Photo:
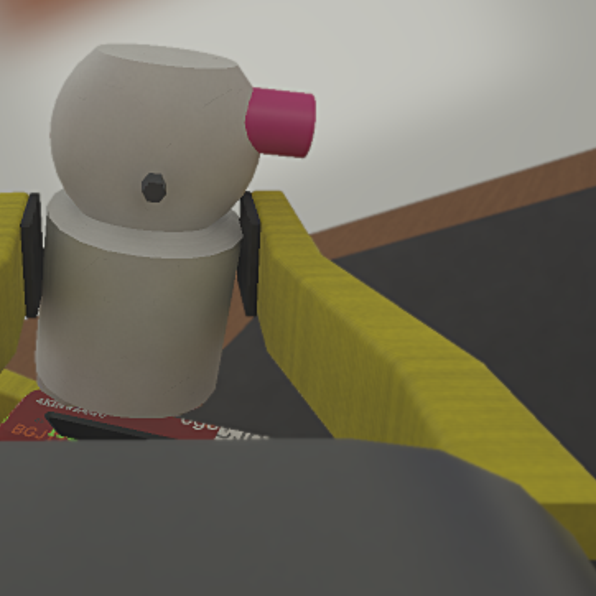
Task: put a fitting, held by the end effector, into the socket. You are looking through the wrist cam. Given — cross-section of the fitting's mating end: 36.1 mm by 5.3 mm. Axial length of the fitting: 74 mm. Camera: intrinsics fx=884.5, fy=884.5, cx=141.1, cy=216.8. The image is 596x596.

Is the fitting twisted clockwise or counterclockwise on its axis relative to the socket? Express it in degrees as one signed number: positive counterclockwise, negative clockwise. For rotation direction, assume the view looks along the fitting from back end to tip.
+21
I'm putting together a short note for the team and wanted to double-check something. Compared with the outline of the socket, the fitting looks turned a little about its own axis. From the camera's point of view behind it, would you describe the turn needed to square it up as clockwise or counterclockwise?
Clockwise
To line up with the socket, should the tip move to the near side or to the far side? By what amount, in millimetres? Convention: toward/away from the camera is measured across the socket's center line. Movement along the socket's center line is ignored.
0 mm
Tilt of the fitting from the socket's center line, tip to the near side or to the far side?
far side
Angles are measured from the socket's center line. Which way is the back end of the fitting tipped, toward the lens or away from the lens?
Toward the lens
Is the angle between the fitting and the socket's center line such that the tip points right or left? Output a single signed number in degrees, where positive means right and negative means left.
-7
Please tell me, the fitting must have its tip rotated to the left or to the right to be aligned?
To the right.
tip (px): (121, 403)
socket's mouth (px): (121, 438)
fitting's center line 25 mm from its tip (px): (135, 300)
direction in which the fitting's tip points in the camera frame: [-0.12, 0.90, 0.41]
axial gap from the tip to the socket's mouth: 9 mm
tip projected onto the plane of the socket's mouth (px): (122, 437)
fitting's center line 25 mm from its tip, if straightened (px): (119, 296)
